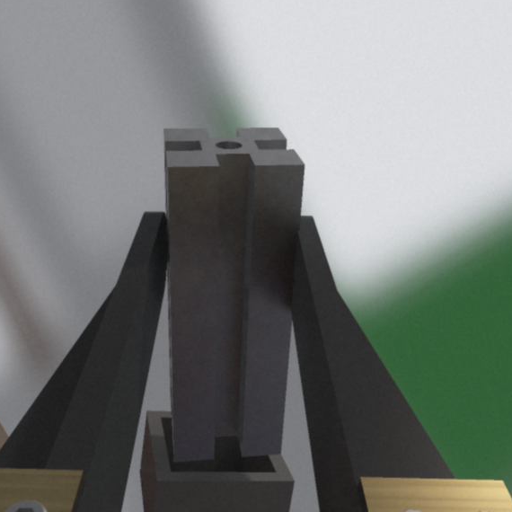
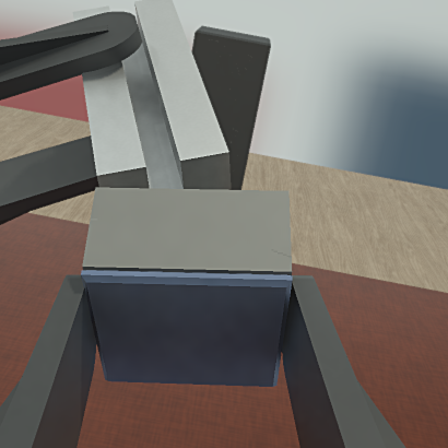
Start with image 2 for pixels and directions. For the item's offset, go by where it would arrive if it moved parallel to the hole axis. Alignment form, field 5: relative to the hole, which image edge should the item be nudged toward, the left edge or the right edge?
Right edge

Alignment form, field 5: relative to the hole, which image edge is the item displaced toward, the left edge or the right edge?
Left edge

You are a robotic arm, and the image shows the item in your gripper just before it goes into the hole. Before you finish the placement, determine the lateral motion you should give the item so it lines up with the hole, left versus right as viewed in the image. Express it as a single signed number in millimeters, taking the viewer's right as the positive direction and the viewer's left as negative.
+5.9 mm

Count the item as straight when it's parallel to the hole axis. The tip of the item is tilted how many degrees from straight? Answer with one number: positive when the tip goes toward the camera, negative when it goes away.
+10.1°

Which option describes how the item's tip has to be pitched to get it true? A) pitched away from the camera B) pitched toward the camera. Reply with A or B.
A

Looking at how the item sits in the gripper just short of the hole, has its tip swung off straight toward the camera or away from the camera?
Its tip has swung 10.1° toward the camera.

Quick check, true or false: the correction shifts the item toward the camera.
True

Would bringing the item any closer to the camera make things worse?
No

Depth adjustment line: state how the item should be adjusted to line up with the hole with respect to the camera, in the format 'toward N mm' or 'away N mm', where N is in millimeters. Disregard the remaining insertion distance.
toward 0.9 mm

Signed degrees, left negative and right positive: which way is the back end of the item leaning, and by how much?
-12.1°

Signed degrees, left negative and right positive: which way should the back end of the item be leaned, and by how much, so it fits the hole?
+12.1°

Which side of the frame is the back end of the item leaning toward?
Left
